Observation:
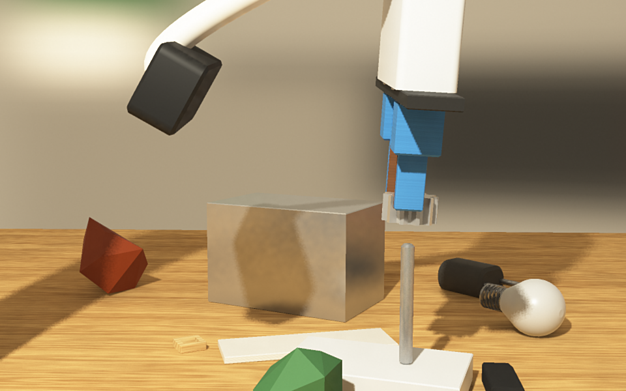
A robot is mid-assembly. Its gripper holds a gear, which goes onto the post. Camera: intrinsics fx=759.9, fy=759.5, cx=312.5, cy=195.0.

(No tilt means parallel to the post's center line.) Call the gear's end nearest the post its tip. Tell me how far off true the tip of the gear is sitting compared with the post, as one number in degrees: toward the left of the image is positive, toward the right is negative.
3°
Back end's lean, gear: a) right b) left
a
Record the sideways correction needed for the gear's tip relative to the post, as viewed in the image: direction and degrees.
Right, 3°
